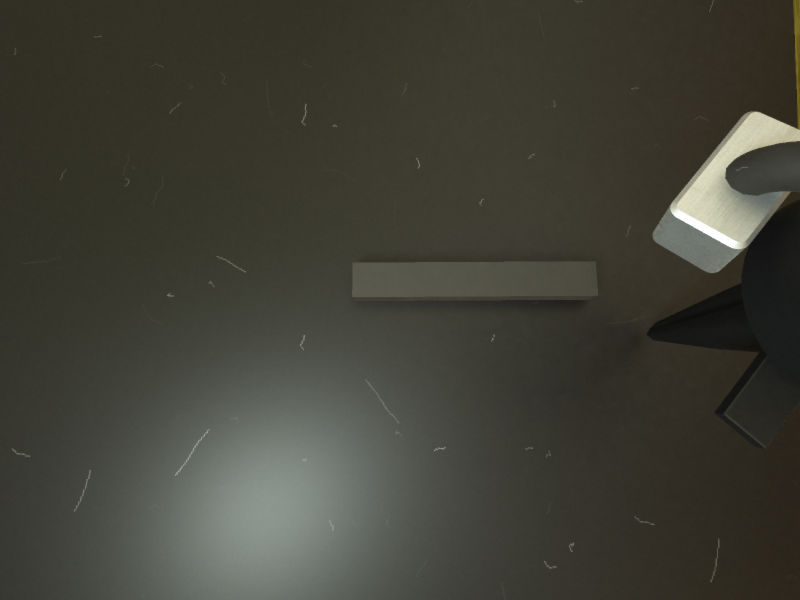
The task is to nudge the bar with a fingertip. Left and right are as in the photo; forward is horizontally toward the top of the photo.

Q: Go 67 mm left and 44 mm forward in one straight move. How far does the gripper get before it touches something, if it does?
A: About 40 mm
